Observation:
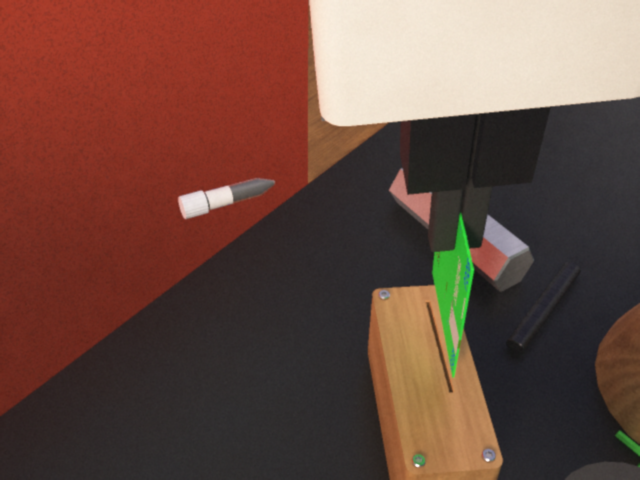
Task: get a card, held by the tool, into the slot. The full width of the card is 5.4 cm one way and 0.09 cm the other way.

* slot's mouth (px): [438, 343]
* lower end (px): [442, 323]
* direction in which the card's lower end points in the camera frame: [0.05, 0.57, 0.82]
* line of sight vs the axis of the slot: 41°
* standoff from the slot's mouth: 14.3 mm
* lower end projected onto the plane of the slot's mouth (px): [439, 343]
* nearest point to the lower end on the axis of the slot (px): [442, 323]

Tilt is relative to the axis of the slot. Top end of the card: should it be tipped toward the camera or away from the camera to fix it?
away

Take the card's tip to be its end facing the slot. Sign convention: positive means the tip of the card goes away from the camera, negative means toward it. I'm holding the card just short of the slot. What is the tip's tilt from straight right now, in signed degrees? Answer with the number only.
13

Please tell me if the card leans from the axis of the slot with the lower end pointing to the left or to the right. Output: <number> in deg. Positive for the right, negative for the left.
+1
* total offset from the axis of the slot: 0.2 mm
